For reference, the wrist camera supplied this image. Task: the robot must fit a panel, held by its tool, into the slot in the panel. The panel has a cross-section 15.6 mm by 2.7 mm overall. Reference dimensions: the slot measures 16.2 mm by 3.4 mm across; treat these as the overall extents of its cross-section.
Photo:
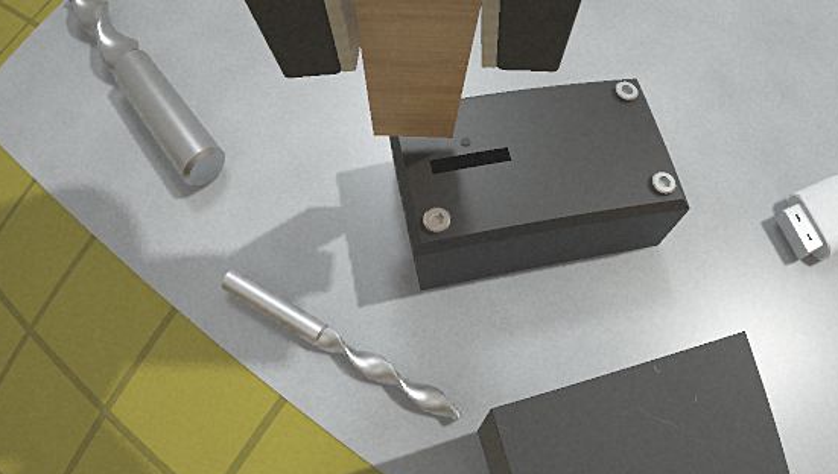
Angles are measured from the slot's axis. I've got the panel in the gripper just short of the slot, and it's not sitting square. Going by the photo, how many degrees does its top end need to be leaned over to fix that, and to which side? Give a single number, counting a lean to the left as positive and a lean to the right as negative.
3.7°
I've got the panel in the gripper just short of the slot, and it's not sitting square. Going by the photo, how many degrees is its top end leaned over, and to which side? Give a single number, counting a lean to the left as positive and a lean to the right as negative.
-3.7°
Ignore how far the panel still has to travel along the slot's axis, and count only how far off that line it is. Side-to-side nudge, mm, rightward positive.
11.3 mm
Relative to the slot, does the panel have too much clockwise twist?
Yes.
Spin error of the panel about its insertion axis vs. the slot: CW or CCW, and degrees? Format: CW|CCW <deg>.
CW 13.1
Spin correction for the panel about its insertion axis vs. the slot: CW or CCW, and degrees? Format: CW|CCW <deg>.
CCW 13.1
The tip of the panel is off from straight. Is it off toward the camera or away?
away
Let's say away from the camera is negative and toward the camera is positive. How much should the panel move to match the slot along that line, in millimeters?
+4.8 mm
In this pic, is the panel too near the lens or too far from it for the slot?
Too far
